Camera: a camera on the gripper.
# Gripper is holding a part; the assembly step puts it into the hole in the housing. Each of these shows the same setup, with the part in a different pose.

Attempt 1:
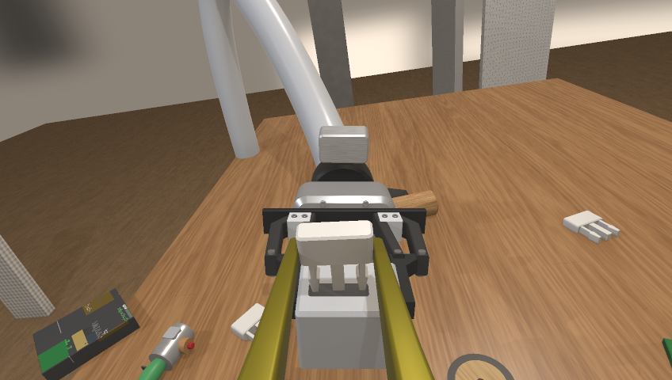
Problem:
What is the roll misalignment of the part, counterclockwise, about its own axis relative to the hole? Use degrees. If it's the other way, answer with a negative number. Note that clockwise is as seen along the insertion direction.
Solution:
0
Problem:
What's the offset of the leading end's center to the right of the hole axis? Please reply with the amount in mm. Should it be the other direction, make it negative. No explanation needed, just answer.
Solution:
0
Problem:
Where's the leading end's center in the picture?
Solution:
(338, 284)
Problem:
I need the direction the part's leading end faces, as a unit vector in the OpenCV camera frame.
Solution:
[0.06, 0.77, 0.63]

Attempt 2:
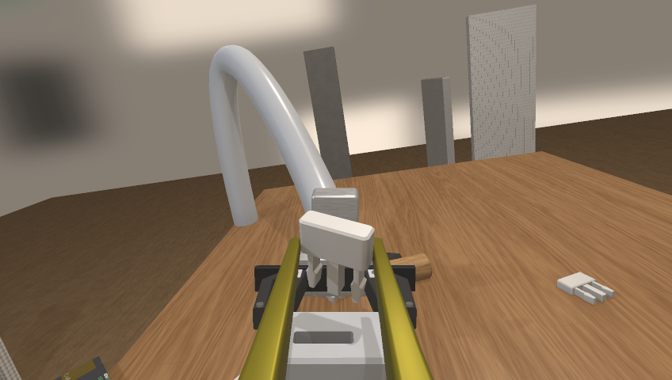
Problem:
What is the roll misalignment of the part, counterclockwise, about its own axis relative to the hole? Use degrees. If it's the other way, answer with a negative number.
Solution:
-25
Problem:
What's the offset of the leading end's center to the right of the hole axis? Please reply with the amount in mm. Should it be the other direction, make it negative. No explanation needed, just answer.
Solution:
6
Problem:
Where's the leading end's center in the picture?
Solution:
(336, 289)
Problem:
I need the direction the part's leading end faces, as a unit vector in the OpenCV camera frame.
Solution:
[0.00, 0.87, 0.50]

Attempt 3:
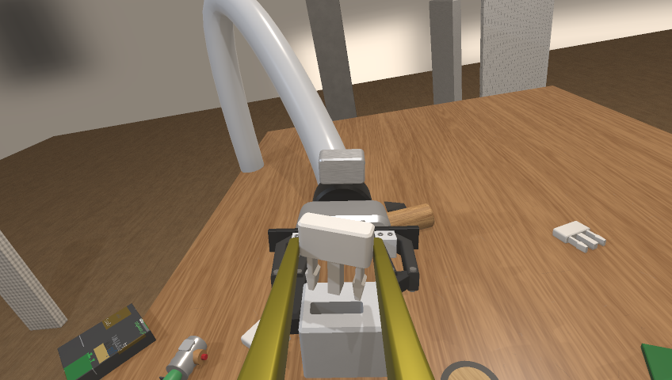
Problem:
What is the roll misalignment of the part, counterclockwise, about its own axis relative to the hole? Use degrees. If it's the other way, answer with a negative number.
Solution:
-16
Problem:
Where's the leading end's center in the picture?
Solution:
(335, 289)
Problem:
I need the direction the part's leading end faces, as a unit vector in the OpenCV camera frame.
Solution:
[0.00, 0.87, 0.50]

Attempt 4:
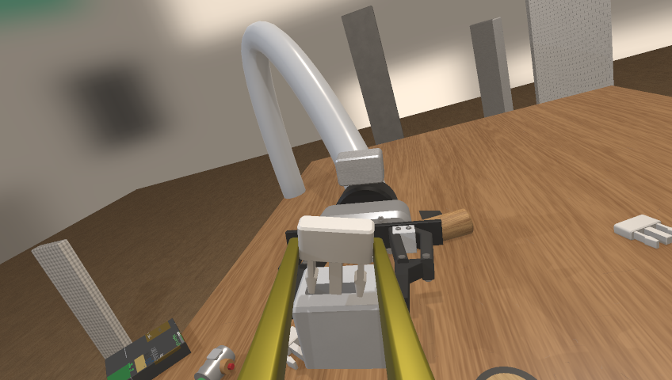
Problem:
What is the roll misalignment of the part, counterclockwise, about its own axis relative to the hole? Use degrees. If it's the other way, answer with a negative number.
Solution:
1
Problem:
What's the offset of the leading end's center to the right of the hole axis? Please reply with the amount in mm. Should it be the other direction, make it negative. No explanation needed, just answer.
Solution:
1
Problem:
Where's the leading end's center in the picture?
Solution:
(336, 289)
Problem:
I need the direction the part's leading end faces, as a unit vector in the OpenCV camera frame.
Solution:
[0.00, 0.87, 0.50]

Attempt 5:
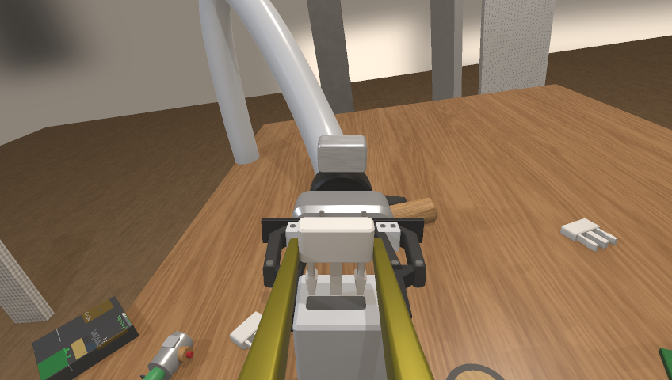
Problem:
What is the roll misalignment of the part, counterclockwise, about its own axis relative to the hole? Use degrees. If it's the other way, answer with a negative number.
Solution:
0
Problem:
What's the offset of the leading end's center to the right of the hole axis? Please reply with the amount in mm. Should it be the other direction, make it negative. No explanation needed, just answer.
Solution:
0
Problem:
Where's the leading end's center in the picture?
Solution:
(335, 289)
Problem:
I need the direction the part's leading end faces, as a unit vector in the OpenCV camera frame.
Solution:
[0.00, 0.87, 0.50]

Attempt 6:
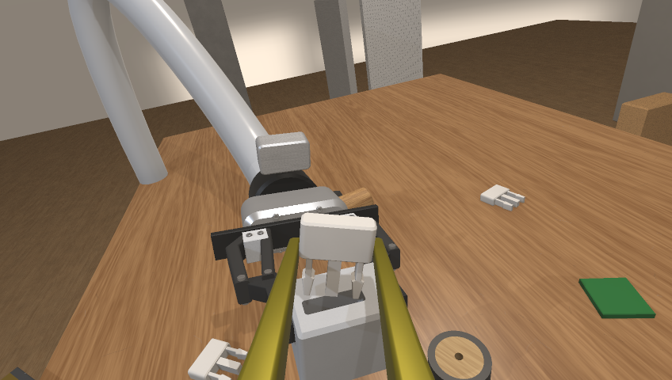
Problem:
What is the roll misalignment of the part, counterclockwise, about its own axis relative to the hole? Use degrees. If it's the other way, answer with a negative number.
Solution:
-18
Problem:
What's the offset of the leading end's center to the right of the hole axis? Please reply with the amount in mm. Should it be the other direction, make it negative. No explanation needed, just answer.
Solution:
-1
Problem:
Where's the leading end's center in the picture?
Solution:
(331, 291)
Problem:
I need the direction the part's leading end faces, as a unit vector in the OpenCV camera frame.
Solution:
[-0.09, 0.91, 0.40]

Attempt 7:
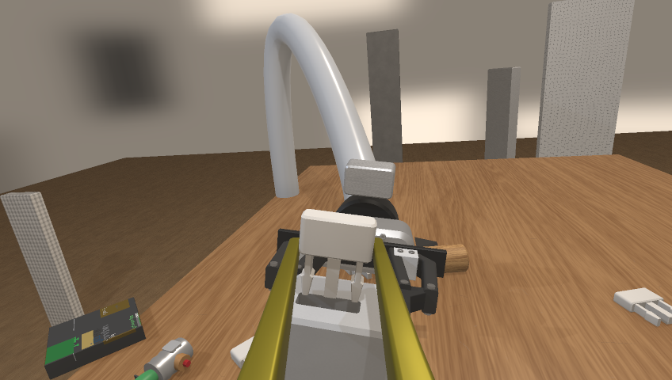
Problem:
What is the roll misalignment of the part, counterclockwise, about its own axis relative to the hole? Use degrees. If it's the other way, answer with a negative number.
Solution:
4
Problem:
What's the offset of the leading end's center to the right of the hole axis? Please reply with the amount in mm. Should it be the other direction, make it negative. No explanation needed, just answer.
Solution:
1
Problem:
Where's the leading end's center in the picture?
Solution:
(330, 293)
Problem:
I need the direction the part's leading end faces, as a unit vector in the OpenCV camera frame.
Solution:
[-0.10, 0.95, 0.29]
